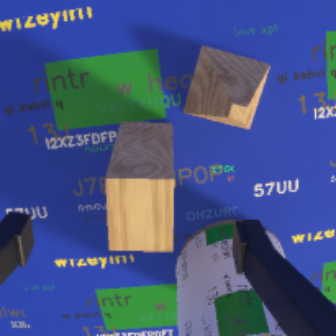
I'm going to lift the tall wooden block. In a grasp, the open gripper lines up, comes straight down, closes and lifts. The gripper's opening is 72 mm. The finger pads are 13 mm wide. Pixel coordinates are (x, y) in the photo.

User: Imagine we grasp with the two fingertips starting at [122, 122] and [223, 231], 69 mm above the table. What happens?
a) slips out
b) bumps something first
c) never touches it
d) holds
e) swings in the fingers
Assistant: a
